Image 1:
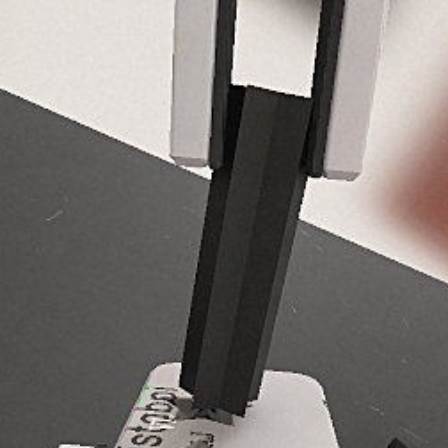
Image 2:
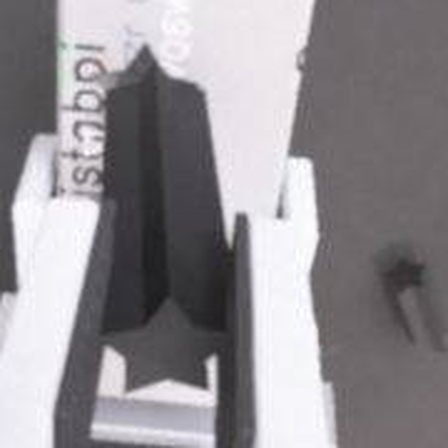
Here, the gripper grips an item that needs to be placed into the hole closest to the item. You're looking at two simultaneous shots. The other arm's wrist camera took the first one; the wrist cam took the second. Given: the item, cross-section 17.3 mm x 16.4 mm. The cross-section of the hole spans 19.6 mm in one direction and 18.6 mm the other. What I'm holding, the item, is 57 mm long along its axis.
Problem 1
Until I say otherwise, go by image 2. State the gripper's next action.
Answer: Swing the item's tail end 6 degrees left, pivoting on its tip. Roll it 3 degrees clockwise, as seen from its tail end. Move the item 2.4 mm left. Then push it straight in.
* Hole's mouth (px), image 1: (205, 407)
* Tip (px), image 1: (218, 398)
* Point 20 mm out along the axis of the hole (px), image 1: (212, 313)
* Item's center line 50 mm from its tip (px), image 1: (268, 138)
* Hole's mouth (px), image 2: (142, 95)
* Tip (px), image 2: (155, 103)
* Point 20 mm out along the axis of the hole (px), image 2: (131, 156)
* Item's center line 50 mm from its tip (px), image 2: (166, 309)
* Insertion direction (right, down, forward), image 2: [0.06, -0.52, 0.85]
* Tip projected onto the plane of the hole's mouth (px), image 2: (156, 97)
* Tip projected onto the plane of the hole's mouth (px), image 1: (217, 408)
